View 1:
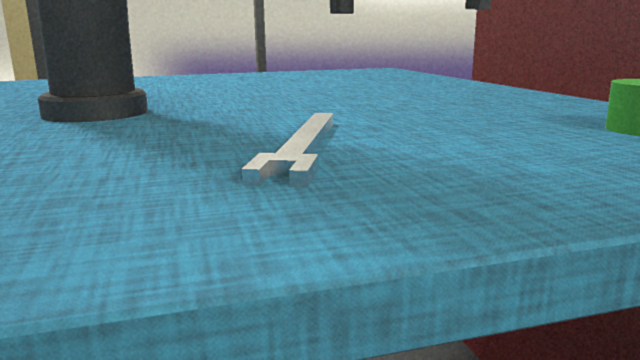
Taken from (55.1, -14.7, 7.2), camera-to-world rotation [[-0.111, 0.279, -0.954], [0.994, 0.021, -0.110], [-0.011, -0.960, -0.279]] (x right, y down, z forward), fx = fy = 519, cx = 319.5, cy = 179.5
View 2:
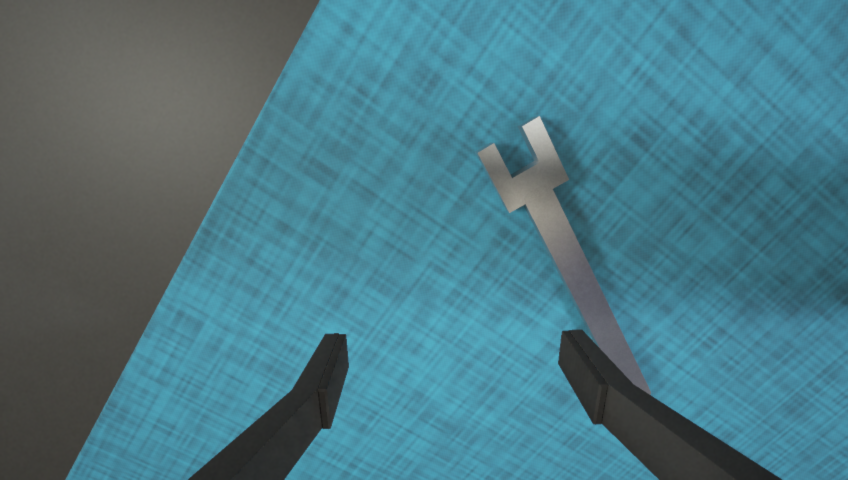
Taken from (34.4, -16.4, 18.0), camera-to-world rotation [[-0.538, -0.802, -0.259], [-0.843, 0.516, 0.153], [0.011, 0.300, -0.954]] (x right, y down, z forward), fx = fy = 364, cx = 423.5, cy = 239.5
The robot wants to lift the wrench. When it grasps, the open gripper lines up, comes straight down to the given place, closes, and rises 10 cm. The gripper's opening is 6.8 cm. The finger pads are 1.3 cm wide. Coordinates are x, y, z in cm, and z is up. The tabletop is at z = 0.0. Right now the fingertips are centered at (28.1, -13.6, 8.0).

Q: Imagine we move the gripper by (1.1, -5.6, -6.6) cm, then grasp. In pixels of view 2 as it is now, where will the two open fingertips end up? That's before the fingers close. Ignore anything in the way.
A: (459, 191) and (606, 189)

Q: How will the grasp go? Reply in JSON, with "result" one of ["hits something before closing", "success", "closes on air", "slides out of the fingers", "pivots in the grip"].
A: {"result": "closes on air"}

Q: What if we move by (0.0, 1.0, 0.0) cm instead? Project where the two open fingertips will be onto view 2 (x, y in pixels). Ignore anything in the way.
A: (322, 365) and (530, 361)

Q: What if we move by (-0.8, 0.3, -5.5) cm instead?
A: (373, 296) and (517, 294)

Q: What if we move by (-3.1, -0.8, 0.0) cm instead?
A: (420, 406) and (619, 403)

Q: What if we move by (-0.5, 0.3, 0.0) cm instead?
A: (350, 364) and (558, 361)

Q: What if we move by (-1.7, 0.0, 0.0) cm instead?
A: (378, 387) and (581, 384)

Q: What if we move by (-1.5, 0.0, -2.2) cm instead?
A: (381, 345) and (556, 343)

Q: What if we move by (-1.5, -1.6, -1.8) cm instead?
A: (415, 330) and (597, 327)

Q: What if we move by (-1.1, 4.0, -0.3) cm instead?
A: (277, 419) and (468, 416)
